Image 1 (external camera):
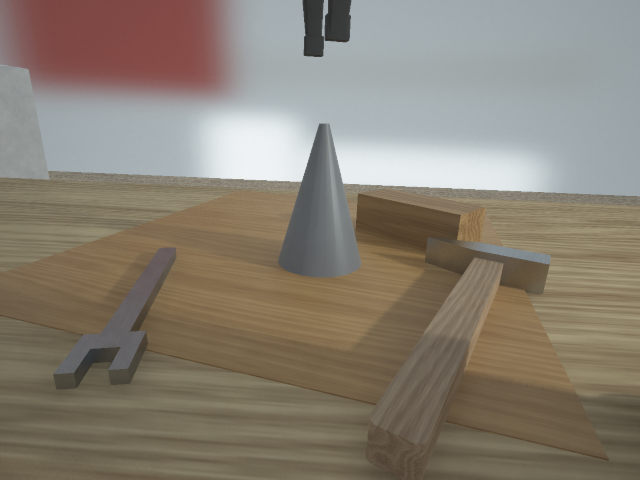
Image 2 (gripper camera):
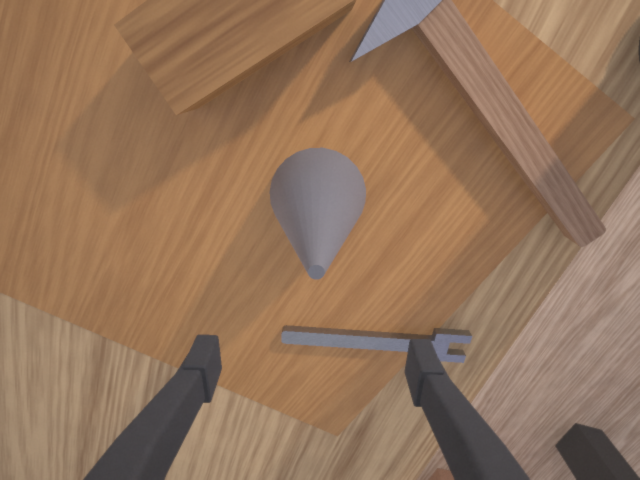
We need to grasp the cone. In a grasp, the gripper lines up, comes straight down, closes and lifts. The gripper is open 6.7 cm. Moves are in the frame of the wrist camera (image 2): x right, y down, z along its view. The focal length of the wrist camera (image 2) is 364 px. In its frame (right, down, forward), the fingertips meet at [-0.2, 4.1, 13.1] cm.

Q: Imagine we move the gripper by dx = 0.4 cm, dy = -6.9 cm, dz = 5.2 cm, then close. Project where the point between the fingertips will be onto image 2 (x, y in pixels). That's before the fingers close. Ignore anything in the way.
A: [323, 184]

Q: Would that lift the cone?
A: No.
